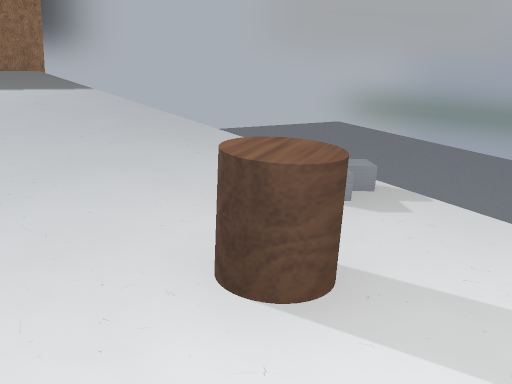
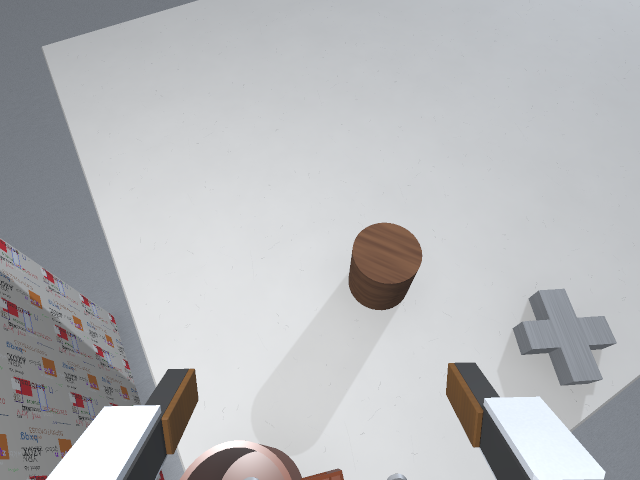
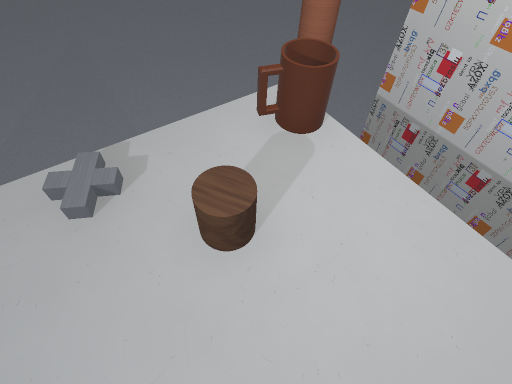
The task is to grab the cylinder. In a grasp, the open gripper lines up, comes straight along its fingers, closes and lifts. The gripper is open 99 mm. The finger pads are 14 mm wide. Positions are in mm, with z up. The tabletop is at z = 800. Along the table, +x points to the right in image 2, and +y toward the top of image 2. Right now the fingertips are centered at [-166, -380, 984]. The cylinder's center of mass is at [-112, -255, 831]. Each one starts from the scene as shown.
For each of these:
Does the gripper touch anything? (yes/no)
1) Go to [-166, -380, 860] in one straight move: yes
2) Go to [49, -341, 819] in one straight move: no
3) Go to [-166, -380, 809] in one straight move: yes
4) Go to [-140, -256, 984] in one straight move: no
